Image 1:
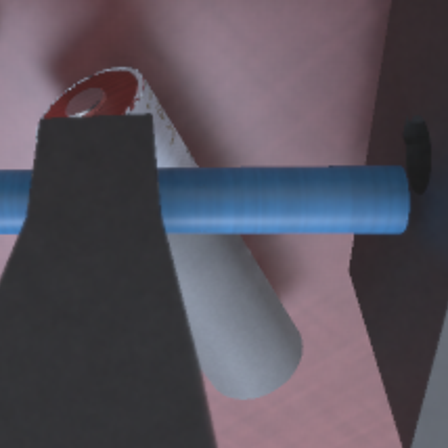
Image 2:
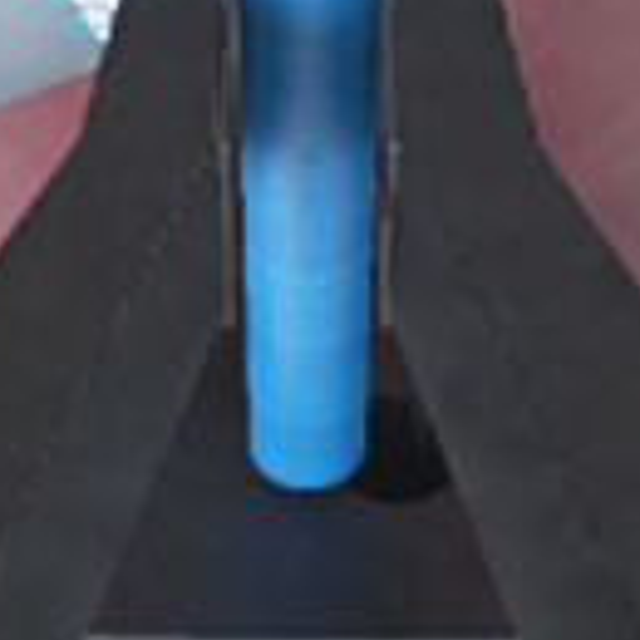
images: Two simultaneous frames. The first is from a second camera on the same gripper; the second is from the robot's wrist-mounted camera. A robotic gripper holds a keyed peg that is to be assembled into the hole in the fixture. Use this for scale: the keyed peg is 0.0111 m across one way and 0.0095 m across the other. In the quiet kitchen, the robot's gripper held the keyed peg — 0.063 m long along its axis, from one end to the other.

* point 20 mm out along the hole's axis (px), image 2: [407, 294]
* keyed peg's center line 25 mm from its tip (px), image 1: [219, 200]
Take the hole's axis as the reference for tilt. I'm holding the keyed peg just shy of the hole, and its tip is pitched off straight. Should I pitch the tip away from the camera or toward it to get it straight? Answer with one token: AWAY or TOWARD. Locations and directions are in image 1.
AWAY
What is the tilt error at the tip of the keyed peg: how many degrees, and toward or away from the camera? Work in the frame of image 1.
2° toward the camera
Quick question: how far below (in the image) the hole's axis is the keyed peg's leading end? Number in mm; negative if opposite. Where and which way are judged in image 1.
6.0
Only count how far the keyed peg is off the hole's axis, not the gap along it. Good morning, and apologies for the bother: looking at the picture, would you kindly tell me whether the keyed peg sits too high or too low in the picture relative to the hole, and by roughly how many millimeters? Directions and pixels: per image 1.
Too low, by 6.0 mm
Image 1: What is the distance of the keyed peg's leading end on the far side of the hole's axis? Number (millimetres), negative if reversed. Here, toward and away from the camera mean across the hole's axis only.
4.7
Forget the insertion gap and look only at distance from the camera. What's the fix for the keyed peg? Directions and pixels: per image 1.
Move it toward the camera.
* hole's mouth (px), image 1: [418, 154]
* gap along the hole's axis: 1.3 mm
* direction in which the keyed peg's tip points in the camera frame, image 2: [0.01, 0.83, 0.55]
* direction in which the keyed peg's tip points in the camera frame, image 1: [0.99, -0.01, -0.11]
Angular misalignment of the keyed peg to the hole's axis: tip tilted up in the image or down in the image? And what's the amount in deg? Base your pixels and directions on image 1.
1° down
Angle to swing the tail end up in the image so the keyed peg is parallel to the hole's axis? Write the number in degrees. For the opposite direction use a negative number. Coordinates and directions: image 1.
-1
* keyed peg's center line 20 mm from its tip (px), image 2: [308, 274]
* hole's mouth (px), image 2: [396, 454]
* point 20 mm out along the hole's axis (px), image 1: [268, 159]
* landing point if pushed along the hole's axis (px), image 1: [409, 198]
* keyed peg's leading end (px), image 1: [399, 199]
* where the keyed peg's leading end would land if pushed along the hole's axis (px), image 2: [307, 454]
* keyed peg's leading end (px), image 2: [307, 445]
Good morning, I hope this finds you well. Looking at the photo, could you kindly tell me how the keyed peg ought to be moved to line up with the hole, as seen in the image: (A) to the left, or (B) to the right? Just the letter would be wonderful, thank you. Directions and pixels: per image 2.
B
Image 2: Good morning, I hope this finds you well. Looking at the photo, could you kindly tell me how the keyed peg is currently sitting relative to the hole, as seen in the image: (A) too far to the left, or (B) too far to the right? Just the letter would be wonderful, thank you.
A
